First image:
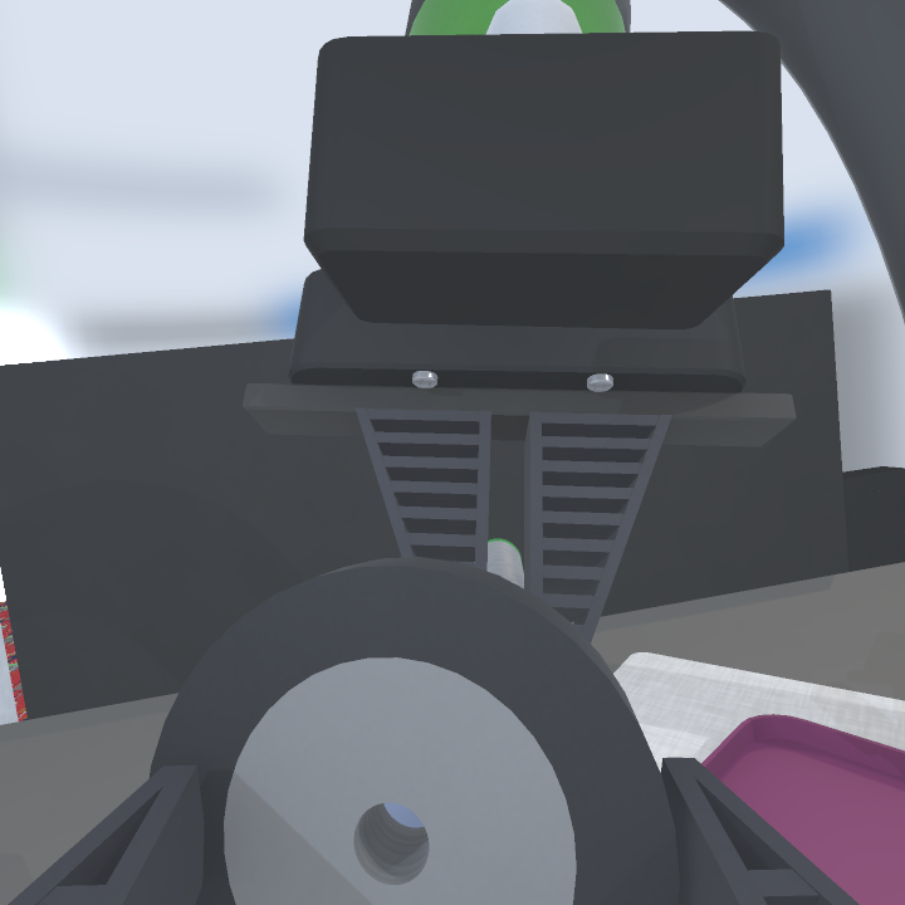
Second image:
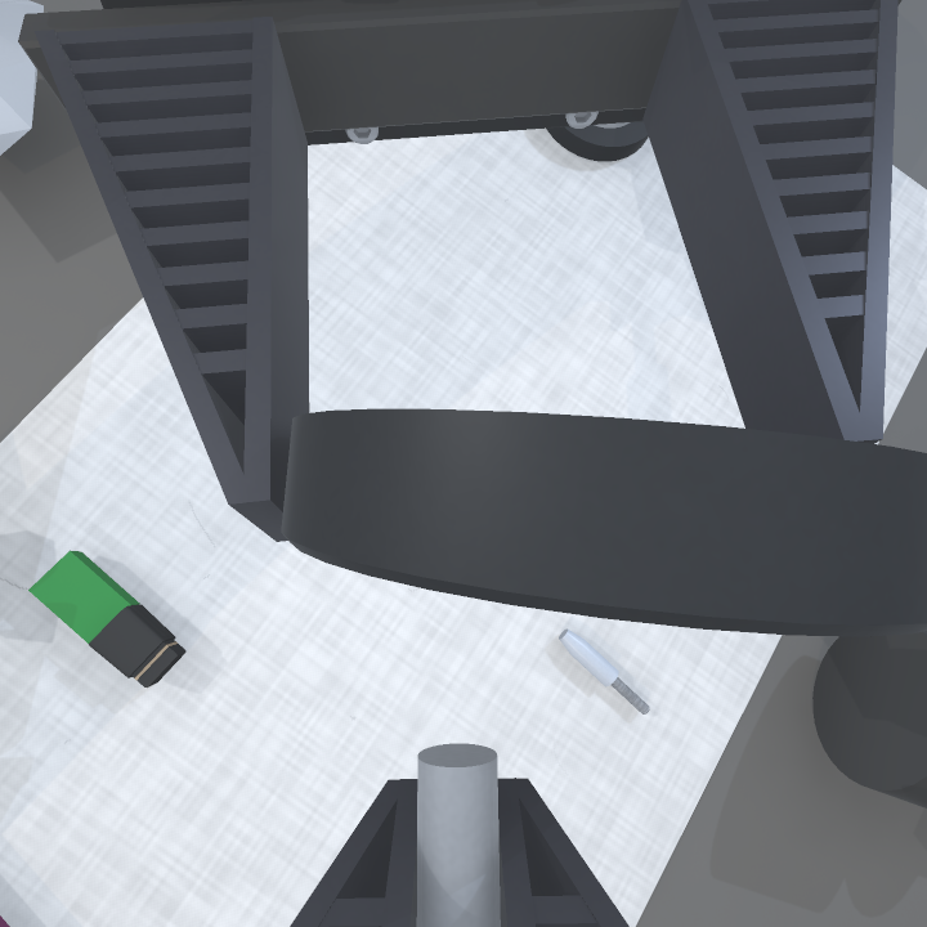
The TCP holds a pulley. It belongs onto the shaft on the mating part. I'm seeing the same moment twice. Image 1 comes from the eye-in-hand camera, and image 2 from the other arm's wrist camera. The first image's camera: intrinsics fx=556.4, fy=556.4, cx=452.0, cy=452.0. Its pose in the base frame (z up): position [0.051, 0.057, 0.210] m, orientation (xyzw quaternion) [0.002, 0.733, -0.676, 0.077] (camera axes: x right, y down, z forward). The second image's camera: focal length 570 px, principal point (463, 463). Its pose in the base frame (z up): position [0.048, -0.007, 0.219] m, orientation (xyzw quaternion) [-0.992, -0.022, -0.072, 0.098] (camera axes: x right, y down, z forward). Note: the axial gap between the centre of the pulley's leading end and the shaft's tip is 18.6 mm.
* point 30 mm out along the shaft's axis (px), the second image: (455, 450)
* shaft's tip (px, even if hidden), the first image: (508, 732)
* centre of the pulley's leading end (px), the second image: (580, 556)
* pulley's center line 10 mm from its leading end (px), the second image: (589, 454)
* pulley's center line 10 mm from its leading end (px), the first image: (391, 843)
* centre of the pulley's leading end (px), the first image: (413, 792)
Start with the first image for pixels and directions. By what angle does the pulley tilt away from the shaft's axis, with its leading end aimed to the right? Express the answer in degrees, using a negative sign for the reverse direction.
6
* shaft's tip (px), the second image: (457, 754)
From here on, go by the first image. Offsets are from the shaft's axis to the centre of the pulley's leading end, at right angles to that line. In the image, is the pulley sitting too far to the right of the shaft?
No
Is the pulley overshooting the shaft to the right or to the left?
left
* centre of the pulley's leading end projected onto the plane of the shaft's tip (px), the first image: (429, 708)
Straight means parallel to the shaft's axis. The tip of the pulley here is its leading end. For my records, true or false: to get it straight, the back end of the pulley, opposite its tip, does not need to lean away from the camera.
False
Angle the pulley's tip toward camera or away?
toward
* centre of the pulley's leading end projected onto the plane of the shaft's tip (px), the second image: (591, 763)
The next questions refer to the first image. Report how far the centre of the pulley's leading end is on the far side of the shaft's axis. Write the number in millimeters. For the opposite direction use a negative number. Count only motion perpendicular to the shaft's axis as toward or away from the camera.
-2.8
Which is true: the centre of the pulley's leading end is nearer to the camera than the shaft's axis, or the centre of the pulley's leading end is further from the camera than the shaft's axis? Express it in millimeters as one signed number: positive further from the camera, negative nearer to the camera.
-2.8
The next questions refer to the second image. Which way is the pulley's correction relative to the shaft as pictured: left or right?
Left
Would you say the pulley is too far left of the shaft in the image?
No
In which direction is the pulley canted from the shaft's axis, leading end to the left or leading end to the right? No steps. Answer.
left
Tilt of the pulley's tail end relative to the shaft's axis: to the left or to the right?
right
